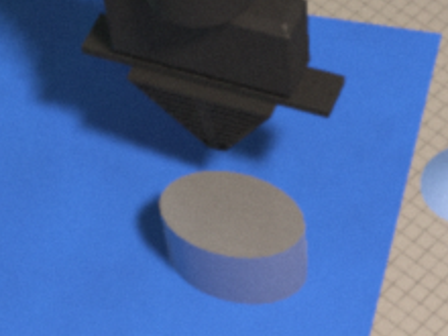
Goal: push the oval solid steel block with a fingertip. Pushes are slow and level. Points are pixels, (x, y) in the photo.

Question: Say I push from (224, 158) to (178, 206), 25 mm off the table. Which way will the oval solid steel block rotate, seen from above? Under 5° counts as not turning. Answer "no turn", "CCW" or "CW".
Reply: CCW
